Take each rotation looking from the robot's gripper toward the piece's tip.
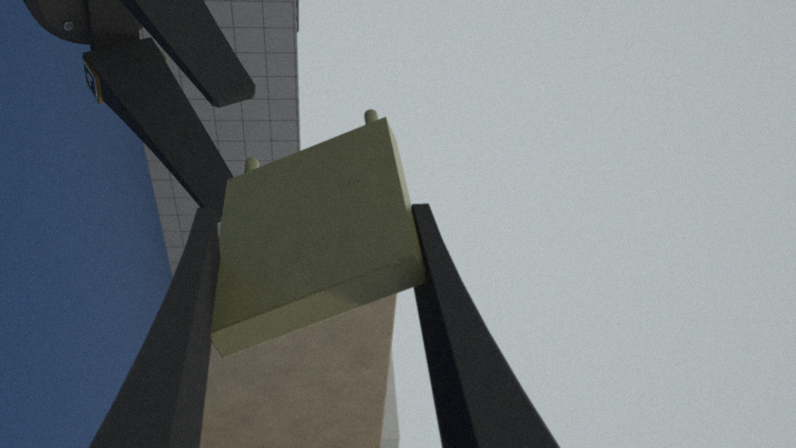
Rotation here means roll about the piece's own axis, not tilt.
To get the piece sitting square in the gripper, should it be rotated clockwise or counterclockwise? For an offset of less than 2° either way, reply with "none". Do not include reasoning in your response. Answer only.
clockwise

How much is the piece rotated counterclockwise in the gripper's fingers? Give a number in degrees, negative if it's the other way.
24
